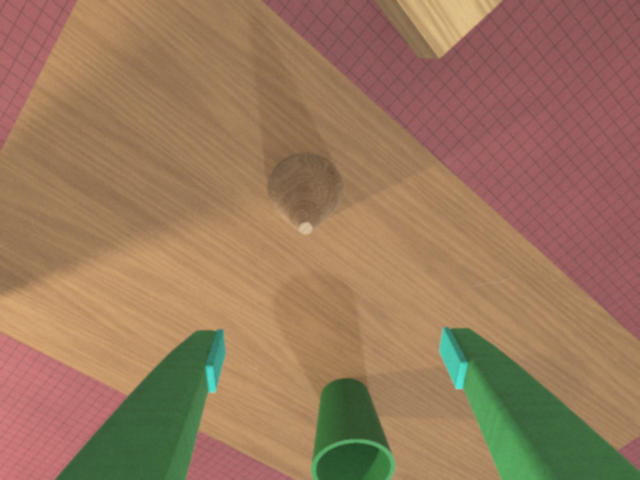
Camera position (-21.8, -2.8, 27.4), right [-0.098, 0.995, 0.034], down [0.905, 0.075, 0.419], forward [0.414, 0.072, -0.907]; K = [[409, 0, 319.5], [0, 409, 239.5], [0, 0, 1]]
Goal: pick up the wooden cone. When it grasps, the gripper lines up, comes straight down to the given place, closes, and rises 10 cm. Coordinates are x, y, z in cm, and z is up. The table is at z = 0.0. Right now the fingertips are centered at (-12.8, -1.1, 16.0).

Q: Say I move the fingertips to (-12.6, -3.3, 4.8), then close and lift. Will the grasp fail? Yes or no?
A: No

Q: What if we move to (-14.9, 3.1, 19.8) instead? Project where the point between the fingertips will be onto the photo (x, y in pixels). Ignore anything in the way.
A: (520, 381)

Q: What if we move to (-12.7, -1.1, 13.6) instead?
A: (329, 304)

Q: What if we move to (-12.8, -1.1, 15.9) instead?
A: (333, 339)

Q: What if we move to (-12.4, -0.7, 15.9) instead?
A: (342, 350)

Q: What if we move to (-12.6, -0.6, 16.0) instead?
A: (345, 345)

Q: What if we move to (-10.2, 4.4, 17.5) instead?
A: (482, 438)

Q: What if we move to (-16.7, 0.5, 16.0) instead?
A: (397, 242)

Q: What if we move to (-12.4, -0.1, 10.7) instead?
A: (345, 277)
